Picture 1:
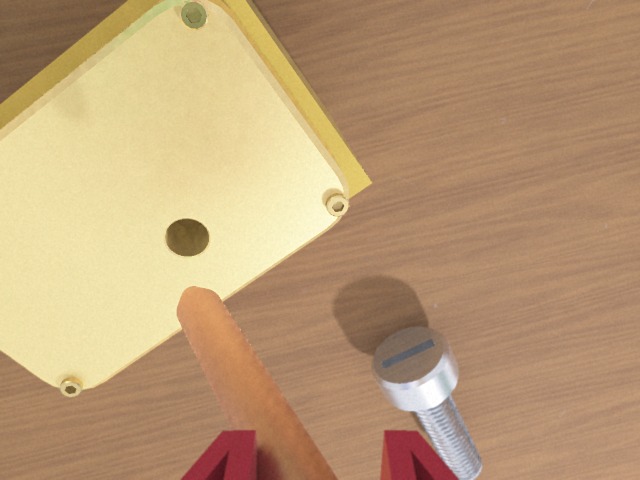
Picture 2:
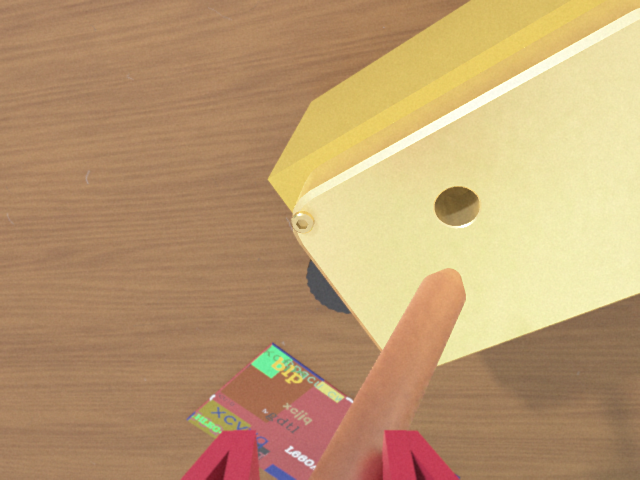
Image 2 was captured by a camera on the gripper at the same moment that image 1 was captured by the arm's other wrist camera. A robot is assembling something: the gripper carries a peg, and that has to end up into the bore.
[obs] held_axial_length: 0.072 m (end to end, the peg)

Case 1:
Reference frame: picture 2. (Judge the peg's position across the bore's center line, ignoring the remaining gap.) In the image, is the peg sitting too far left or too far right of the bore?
Left

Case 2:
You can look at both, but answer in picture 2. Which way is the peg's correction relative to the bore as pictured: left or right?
Right

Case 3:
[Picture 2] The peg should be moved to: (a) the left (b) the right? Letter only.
b

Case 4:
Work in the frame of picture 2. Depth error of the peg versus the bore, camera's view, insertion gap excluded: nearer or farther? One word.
farther

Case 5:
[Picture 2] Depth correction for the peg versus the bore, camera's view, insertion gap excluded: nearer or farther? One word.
nearer

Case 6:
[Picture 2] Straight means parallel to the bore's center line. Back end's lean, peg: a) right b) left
b
